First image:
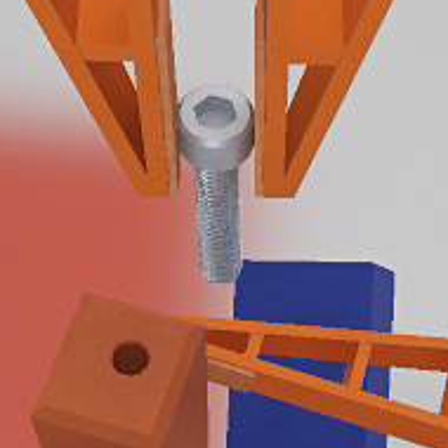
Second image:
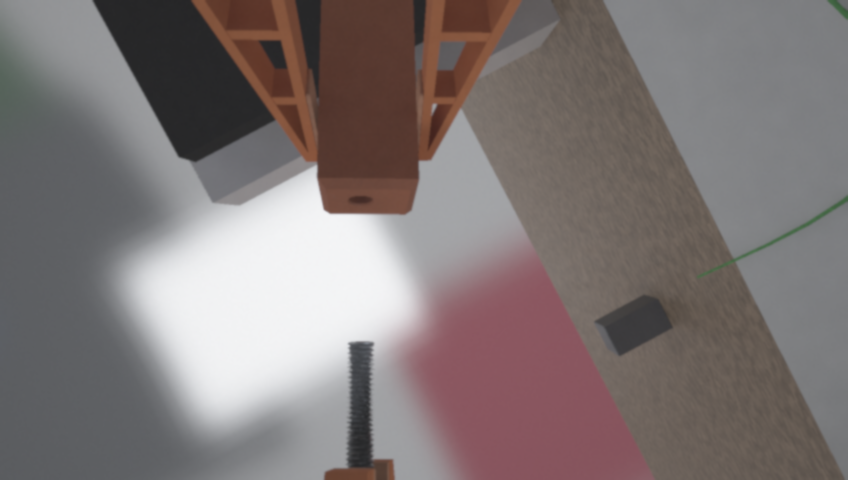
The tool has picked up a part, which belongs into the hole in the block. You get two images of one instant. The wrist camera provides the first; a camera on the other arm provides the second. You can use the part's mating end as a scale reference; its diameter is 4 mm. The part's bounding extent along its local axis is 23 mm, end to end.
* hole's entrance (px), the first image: [130, 357]
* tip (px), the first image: [220, 268]
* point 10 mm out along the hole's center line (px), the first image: [124, 316]
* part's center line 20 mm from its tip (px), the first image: [216, 139]
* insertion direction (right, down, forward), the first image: [-0.09, 0.43, 0.90]
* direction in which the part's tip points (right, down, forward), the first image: [-0.07, 0.44, 0.90]
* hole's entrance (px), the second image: [360, 200]
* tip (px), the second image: [360, 342]
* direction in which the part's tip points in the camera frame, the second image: [-0.03, -0.96, 0.28]
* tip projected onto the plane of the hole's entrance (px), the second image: [360, 175]
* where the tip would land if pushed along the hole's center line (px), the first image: [221, 384]
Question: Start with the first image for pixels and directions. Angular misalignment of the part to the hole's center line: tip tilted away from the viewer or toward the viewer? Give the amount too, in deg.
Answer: toward, 0.9°
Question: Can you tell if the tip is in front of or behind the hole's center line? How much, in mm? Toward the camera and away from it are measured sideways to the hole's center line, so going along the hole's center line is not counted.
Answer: in front, 4.2 mm
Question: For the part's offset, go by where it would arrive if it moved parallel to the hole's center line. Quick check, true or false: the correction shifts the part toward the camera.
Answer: False
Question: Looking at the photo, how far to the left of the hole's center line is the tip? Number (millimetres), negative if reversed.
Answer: -10.0
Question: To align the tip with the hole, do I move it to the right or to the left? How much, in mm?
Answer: left, 10.0 mm
